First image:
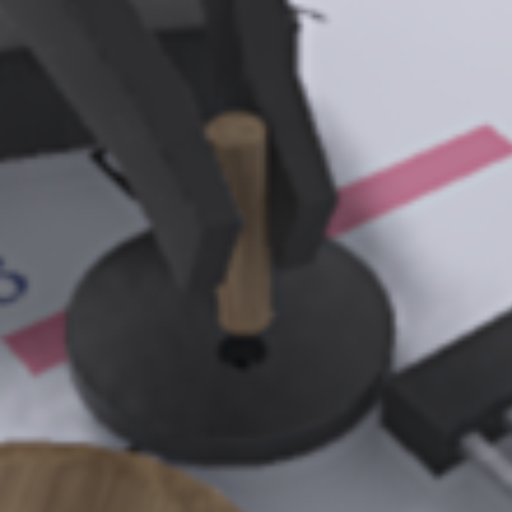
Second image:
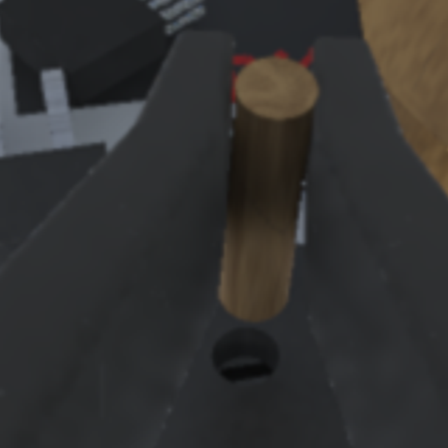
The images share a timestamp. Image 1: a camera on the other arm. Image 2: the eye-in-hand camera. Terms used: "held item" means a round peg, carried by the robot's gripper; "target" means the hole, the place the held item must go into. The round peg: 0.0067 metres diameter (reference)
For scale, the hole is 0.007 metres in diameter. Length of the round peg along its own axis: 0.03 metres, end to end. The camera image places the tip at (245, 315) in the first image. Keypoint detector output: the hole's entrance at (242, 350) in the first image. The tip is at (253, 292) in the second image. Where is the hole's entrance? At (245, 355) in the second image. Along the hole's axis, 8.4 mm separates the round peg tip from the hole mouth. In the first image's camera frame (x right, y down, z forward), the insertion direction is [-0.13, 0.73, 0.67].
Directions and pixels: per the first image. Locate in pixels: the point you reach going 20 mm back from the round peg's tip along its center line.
(239, 196)
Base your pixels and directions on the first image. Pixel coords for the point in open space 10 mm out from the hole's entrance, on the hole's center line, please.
(243, 297)
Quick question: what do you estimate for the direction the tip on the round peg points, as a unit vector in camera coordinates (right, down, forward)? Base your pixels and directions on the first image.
[-0.08, 0.74, 0.66]
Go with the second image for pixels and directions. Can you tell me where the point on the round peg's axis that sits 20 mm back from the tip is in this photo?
(268, 164)
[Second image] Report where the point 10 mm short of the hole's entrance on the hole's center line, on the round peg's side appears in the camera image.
(247, 298)
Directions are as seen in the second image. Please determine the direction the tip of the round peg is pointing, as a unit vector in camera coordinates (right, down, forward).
[-0.11, 0.64, 0.76]
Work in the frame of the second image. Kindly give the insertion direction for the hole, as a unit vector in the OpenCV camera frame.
[-0.07, 0.67, 0.74]
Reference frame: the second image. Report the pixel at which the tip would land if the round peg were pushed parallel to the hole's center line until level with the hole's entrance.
(251, 340)
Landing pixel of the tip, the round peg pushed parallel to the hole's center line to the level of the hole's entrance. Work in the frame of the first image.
(244, 360)
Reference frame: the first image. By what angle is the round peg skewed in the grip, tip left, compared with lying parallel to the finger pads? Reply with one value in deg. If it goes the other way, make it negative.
-2
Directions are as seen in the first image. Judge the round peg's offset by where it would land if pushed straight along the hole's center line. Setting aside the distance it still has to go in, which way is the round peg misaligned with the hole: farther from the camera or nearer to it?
Nearer
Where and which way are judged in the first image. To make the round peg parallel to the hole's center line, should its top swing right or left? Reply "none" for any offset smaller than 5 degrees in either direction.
none
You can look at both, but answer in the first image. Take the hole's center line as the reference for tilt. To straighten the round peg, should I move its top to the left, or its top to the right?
Top to the right
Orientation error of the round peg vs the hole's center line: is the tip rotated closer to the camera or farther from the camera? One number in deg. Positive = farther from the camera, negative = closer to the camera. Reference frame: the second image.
+2
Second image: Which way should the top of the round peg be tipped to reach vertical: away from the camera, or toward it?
away
